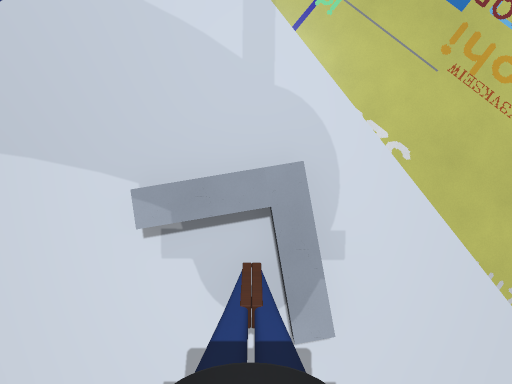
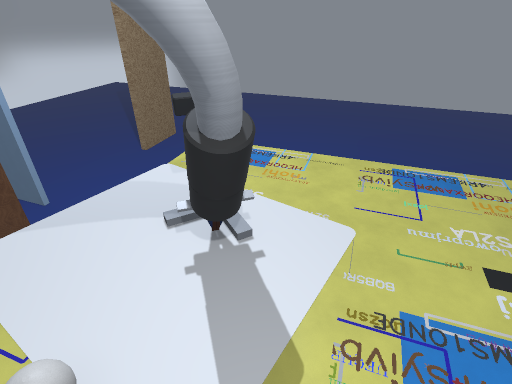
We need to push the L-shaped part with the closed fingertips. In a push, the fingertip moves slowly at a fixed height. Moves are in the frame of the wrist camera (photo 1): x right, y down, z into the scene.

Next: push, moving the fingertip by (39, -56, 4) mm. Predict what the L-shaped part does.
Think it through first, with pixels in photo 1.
The push goes from (251, 272) to (314, 180).
In photo 1, it goes mostly up.
The center of mass is at (256, 226).
The push's line passes right of the center of mass.
Pushing up, right of the center of mass, turns it counterclockwise.
Answer: It slides, and turns counterclockwise by about 35° (seen from above).

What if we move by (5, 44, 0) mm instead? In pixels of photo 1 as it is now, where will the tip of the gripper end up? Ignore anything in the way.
(259, 345)

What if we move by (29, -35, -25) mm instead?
(307, 219)

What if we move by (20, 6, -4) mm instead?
(286, 285)
